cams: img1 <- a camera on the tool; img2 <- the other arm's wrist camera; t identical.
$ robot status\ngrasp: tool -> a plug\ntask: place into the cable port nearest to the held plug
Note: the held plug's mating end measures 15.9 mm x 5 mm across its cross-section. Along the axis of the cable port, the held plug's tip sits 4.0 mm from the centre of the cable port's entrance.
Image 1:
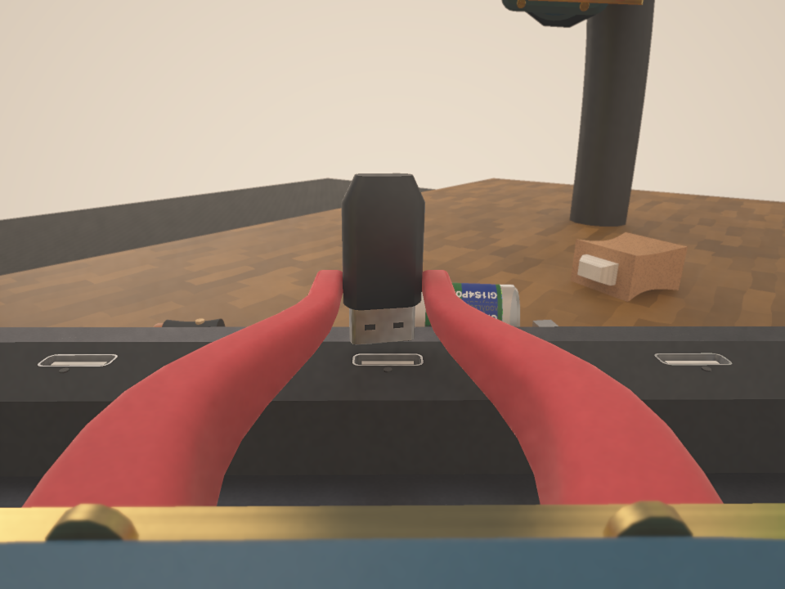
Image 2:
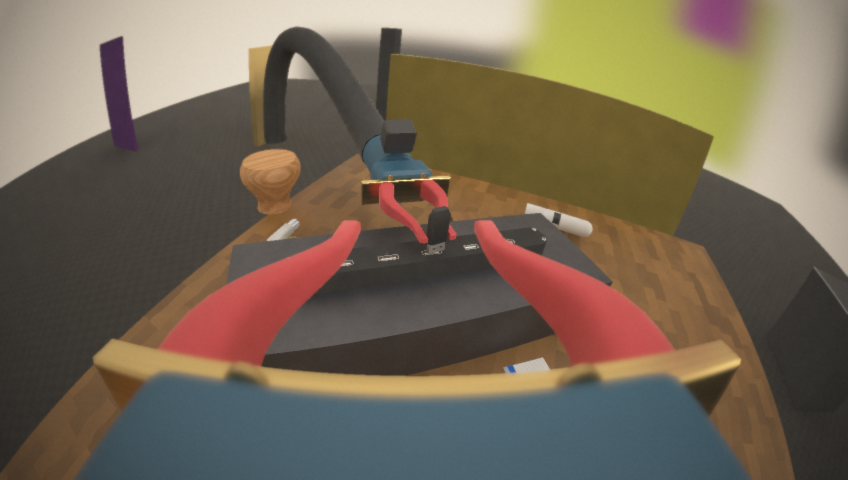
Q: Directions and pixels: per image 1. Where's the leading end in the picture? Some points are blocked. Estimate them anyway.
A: (381,338)

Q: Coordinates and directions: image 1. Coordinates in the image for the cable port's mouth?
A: (387,359)

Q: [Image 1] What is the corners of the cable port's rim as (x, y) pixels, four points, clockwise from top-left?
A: (355,354), (420,354), (421,364), (354,365)

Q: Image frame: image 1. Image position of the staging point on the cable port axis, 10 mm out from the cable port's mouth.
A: (387,322)

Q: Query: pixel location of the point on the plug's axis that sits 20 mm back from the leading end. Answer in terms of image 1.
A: (382,261)

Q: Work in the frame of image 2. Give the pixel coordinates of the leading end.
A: (435,250)

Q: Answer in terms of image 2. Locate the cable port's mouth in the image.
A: (431,252)

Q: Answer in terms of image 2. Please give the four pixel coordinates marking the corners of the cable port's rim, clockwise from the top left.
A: (421,251), (439,249), (441,252), (423,255)

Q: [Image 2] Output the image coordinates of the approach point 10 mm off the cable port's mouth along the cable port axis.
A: (433,242)

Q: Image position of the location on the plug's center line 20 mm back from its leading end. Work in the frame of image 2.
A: (437,230)

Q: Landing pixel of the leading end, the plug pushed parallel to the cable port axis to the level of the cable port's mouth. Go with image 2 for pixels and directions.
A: (434,254)

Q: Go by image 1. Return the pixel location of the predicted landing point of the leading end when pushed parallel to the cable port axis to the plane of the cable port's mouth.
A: (382,353)

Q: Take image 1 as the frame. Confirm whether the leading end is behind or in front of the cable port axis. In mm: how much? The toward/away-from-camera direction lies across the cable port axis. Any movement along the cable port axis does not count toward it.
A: Behind, 3.5 mm

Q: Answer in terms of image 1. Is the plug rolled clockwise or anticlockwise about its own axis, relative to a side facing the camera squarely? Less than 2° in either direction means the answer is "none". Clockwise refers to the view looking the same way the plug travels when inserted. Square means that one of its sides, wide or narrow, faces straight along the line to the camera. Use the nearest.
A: Anticlockwise

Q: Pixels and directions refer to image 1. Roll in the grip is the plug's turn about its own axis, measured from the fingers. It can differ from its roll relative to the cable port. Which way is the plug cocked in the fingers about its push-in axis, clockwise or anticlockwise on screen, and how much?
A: anticlockwise, 12°

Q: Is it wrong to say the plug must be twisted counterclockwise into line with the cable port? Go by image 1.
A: Yes

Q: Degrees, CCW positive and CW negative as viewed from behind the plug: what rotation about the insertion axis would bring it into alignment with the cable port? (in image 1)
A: -12°
